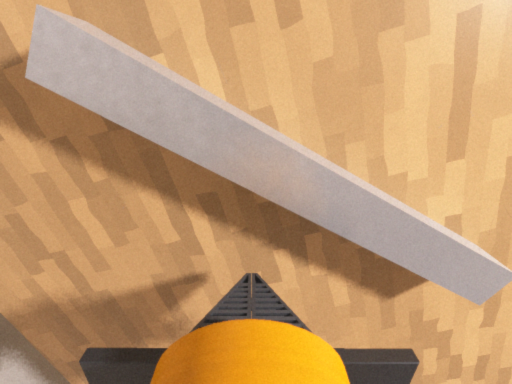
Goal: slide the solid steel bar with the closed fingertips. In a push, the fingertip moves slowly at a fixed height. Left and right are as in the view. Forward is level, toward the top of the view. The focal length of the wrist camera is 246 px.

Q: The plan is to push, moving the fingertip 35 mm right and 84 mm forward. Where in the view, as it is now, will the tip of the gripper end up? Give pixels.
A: [325, 139]

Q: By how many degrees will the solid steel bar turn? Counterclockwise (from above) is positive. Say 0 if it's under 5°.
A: -17
